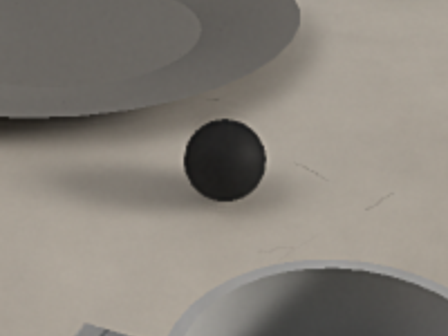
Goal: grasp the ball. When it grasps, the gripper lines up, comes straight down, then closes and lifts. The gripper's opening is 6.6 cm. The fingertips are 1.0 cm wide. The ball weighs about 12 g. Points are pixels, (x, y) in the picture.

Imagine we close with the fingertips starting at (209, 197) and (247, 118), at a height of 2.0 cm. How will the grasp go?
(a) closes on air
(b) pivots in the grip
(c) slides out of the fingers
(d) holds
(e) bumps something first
d
